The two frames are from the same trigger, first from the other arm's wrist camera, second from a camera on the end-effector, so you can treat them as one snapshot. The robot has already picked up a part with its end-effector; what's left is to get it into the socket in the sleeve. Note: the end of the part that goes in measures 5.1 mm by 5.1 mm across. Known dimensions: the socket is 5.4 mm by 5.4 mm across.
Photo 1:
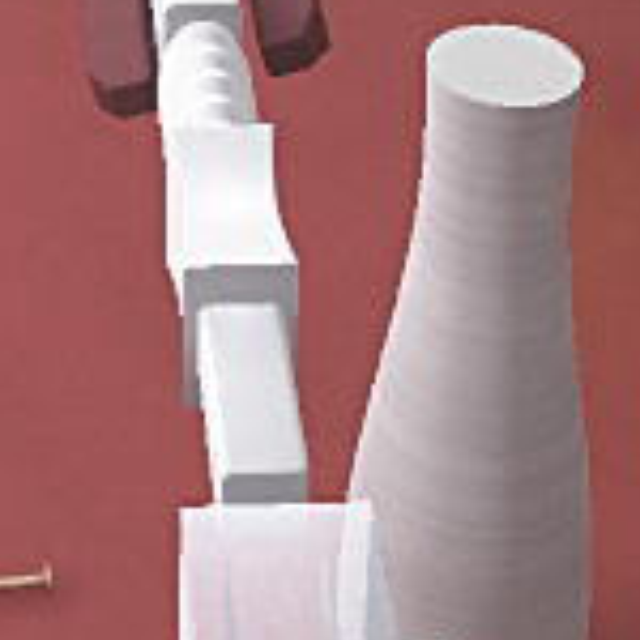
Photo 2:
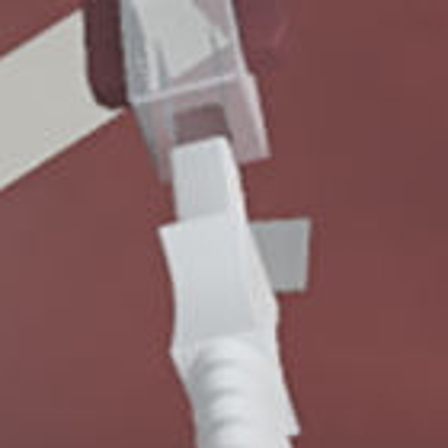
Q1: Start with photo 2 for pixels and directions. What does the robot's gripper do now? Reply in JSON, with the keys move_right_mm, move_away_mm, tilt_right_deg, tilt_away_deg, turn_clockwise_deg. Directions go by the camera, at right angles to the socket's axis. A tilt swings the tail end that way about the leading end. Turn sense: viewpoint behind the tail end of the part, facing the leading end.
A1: {"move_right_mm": 0.0, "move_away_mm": 0.0, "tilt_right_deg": 0, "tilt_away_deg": 0, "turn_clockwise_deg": 0}
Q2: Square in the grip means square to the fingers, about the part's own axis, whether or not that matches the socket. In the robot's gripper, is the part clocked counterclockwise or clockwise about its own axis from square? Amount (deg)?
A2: counterclockwise, 17 deg
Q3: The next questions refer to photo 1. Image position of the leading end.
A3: (264, 504)
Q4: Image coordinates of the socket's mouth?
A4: (272, 567)
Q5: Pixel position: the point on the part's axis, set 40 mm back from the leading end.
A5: (200, 59)
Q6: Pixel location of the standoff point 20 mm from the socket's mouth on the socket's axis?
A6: (235, 304)
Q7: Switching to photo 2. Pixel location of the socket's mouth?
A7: (199, 131)
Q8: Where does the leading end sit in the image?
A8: (203, 163)
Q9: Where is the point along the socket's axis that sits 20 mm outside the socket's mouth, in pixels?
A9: (222, 293)
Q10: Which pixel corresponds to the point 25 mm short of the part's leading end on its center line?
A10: (234, 383)
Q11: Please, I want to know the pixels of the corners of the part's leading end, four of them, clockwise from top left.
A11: (167, 148), (224, 134), (239, 177), (183, 191)
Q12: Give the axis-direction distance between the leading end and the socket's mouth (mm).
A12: 4 mm
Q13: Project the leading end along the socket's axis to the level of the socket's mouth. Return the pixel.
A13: (199, 131)
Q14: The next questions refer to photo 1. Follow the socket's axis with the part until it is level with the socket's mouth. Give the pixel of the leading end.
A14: (273, 567)
